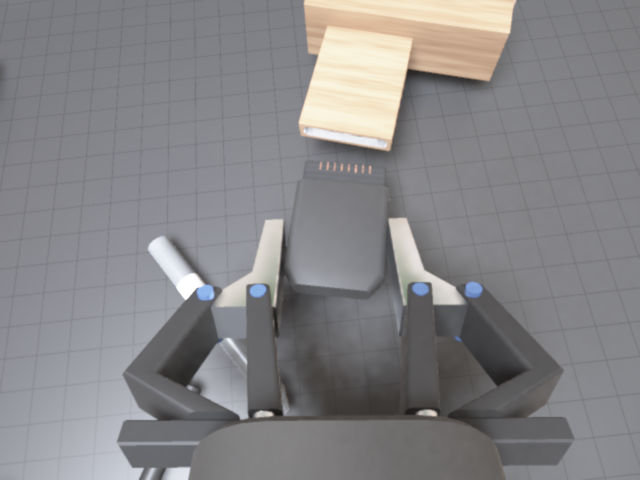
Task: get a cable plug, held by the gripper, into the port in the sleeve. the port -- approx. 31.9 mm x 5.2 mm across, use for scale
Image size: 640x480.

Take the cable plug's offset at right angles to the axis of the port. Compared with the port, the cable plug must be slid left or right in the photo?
Left
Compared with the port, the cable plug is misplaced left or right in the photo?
Right
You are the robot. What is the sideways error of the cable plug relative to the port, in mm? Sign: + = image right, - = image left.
+3 mm
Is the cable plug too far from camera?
Yes
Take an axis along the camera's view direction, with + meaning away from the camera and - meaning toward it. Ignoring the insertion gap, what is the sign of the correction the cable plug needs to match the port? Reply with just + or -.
-
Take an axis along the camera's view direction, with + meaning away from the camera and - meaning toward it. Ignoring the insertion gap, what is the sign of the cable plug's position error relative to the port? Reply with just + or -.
+
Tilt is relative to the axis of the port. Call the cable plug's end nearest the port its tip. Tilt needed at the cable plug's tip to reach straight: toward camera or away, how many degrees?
Toward, 9°
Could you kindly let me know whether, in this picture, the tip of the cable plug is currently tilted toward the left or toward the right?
The tip is tilted toward the left.
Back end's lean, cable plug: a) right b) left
a
